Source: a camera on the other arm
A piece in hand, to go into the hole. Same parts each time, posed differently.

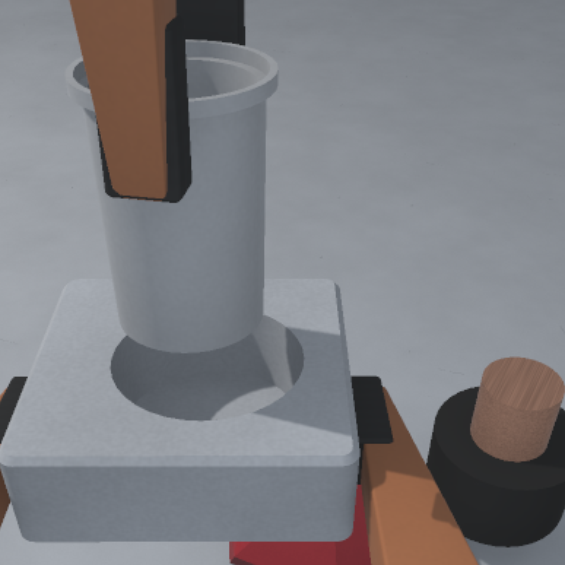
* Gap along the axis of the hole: 7.9 mm

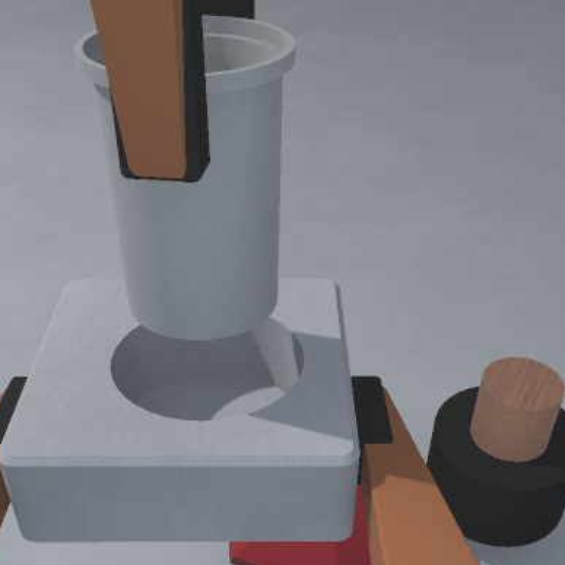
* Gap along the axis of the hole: 11.5 mm
